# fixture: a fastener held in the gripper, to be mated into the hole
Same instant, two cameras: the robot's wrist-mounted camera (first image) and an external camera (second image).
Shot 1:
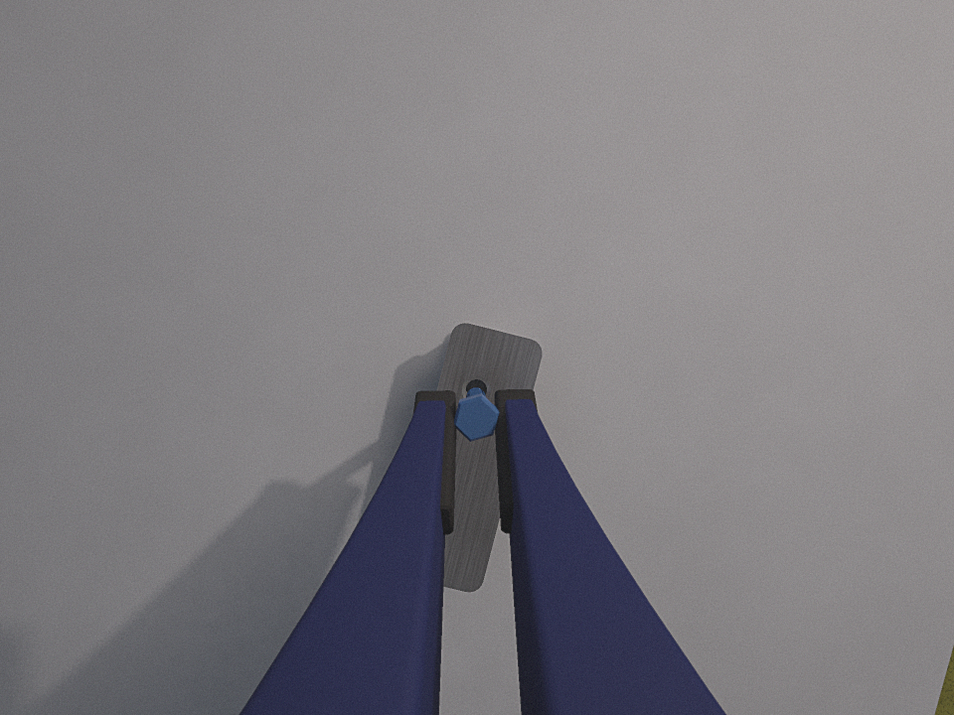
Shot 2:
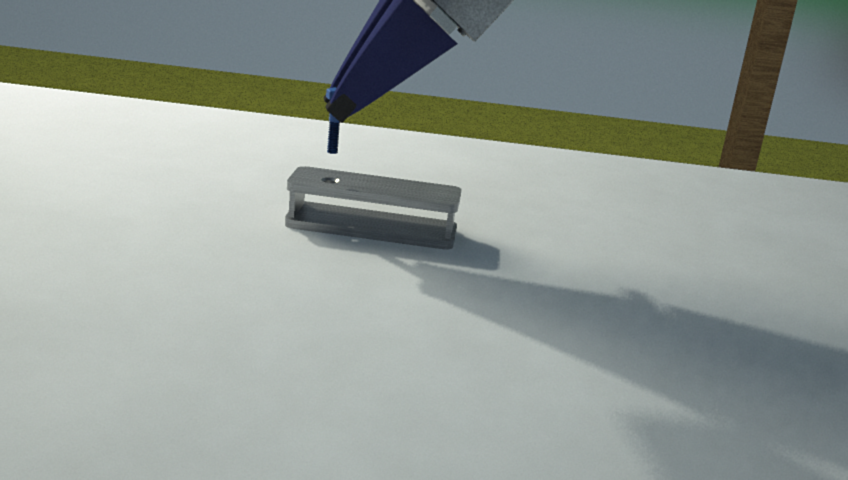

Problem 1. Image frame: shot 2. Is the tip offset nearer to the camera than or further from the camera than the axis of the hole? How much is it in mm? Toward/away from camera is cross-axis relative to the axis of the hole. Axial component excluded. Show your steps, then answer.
Tip at (332, 152), hole at (330, 180)
Gap along the axis ≈ 15.6 mm
Pushed straight in, it lands at (330, 180)
Its miss has a component of 0.2 px nearer to the camera
Scale that way ≈ 0.58 px/mm
Offset = 0.2 / 0.58 = 0.3 mm
Answer: nearer, 0.3 mm
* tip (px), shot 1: (475, 396)
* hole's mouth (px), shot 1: (476, 390)
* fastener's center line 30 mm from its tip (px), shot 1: (476, 415)
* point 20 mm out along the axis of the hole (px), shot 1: (476, 399)
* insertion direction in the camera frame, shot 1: [-0.01, -0.05, 1.00]
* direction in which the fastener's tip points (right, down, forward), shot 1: [0.00, -0.05, 1.00]
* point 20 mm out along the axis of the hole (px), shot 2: (333, 144)
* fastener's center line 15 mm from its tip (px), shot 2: (334, 125)
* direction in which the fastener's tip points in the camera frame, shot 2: [-0.10, 0.92, 0.37]
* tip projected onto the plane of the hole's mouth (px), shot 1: (475, 390)
